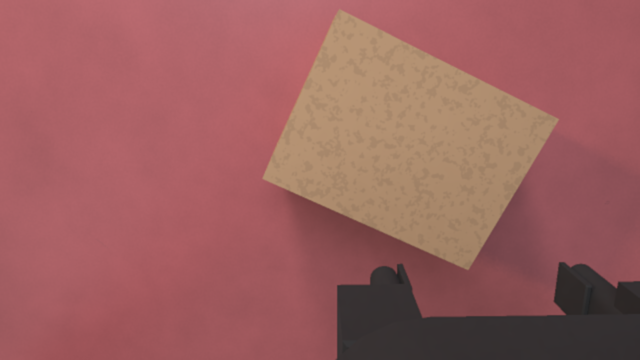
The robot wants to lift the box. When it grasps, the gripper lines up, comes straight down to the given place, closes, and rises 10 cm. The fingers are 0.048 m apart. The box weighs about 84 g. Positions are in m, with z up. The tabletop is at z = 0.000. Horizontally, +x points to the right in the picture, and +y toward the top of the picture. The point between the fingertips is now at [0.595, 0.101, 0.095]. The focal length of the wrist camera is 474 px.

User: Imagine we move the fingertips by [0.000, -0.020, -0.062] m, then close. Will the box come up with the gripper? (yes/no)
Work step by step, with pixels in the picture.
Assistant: Open fingertips: [376, 257] and [483, 256]
Their height above the table: 0.033 m
Way in: clear.
The fingers overlap it by 0.023 m from their tips.
They meet a corner or a slope.
That's too steep for friction to hold.
Answer: no

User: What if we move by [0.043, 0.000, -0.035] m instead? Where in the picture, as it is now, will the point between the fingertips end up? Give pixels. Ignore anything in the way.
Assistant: [559, 238]

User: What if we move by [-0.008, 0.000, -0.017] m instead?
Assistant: [438, 258]

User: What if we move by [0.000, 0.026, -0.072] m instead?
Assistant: [430, 153]

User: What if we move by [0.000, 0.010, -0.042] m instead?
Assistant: [445, 208]
